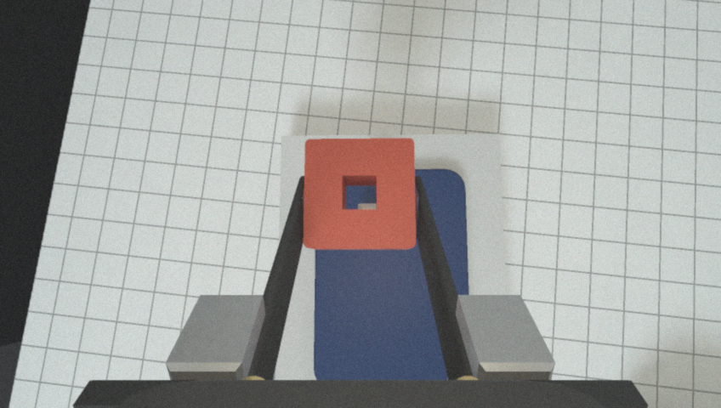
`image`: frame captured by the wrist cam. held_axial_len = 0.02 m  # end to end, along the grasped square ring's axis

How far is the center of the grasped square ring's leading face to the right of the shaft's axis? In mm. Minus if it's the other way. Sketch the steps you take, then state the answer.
Lower end at (361, 200), shaft at (367, 212)
Gap along the axis ≈ 7.5 mm
Pushed straight on, it lands at (361, 203)
Its miss has a component of 5.3 px to the left
Scale that way ≈ 2.55 px/mm
Offset = 5.3 / 2.55 = 2.1 mm
Answer: -2.1
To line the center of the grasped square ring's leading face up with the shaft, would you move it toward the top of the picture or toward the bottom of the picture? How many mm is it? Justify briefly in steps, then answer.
Lower end at (361, 200), shaft at (367, 212)
Gap along the axis ≈ 7.5 mm
Pushed straight on, it lands at (361, 203)
Its miss has a component of 9.2 px toward the top of the picture
Scale that way ≈ 2.53 px/mm
Offset = 9.2 / 2.53 = 3.6 mm
Answer: 3.6 mm down
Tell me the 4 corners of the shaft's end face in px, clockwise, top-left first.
(361, 207), (372, 207), (372, 217), (361, 217)
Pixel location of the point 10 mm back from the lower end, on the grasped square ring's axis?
(360, 196)
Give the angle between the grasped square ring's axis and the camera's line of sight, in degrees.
8
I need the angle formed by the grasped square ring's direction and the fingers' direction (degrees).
35
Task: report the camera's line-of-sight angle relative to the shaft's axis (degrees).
6
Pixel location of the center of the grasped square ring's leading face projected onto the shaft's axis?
(366, 210)
